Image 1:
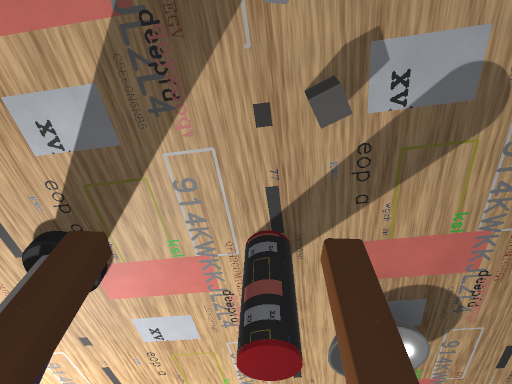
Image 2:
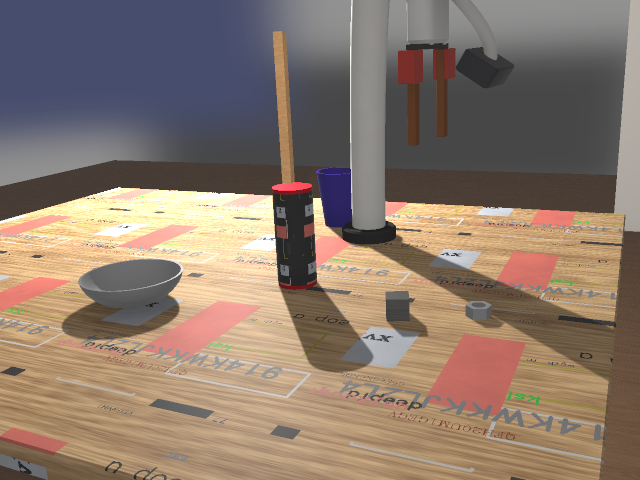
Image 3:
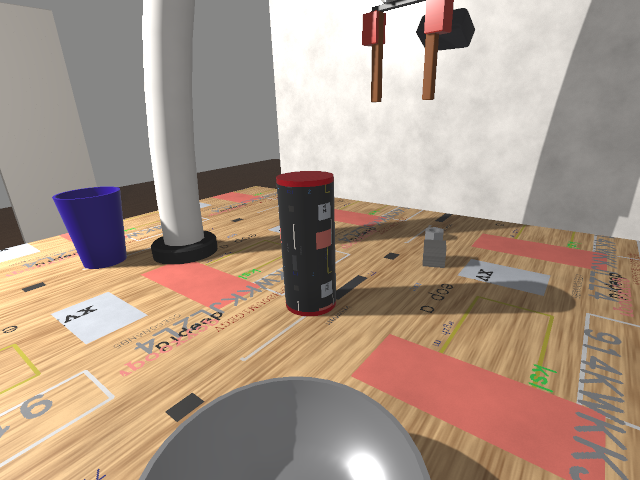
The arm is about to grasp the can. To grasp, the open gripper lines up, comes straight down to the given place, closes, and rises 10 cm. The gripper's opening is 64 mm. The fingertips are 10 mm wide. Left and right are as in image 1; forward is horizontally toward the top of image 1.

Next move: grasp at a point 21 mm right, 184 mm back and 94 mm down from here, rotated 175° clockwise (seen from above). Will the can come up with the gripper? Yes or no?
Yes
